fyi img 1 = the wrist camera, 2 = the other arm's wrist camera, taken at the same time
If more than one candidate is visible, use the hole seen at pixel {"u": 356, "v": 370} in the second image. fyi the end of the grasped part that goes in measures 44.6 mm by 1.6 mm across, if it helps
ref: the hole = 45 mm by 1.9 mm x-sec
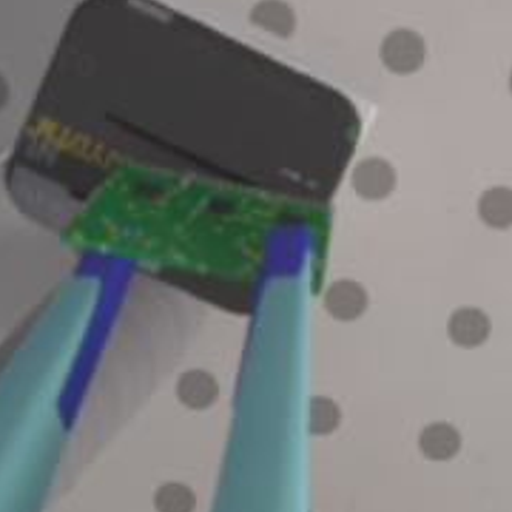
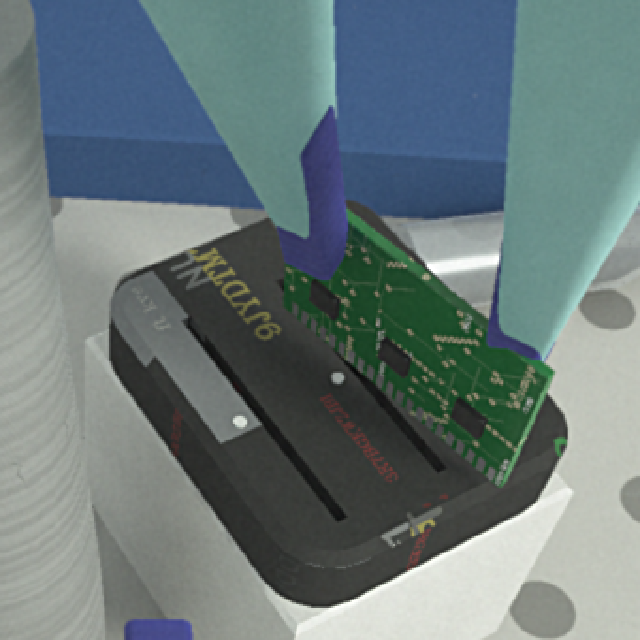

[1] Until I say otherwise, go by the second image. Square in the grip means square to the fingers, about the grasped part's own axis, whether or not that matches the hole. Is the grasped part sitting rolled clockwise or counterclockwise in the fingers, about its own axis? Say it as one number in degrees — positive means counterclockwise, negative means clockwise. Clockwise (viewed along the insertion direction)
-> -13.8
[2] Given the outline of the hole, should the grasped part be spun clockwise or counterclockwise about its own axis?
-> clockwise
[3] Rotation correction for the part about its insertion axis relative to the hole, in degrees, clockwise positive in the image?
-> +12.7
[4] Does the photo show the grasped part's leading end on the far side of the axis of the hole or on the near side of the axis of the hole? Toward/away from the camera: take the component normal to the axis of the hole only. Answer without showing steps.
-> near side
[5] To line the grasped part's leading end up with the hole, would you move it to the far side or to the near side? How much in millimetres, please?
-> far side, 6.1 mm
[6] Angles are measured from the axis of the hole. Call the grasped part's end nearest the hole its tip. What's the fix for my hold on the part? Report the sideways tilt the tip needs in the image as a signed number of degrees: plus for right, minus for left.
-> -2.7°
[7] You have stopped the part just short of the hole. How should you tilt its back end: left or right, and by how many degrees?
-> Right, 2.7°
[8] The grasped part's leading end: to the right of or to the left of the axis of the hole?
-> right
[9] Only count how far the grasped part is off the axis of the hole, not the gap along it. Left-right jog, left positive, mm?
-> 5.9 mm
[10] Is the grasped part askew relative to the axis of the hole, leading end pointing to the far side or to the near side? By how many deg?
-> far side, 11.8 degrees
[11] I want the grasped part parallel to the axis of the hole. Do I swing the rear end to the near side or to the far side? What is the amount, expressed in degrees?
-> far side, 11.8 degrees
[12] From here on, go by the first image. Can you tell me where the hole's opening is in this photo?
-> (198, 161)
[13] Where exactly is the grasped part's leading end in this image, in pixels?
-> (229, 185)
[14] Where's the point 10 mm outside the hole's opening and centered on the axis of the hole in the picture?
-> (186, 170)
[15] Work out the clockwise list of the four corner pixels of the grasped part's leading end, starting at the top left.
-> (124, 159), (333, 204), (332, 211), (123, 166)
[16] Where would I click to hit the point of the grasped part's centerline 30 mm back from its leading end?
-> (197, 255)
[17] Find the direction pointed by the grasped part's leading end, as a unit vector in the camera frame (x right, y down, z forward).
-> [-0.01, -0.36, 0.93]
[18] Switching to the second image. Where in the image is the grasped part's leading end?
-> (390, 391)
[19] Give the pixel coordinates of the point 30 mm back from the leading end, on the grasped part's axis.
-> (413, 285)
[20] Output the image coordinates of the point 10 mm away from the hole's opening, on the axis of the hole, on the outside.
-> (368, 328)
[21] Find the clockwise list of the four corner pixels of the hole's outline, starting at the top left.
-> (275, 281), (284, 277), (447, 468), (437, 473)
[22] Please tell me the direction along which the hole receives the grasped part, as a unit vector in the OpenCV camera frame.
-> [-0.02, 0.56, 0.83]
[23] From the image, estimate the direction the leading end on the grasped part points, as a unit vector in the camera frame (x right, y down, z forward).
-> [0.09, 0.40, 0.91]
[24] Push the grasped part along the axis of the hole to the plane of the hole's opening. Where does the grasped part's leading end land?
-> (385, 408)
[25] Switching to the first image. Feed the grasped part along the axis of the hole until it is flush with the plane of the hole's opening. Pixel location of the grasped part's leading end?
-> (233, 181)
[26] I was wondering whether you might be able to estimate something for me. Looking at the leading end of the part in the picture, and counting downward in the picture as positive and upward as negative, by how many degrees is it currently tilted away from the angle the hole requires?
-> -12.0°
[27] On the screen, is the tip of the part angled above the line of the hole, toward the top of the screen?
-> Yes
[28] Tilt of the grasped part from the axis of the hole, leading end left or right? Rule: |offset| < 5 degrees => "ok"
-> ok
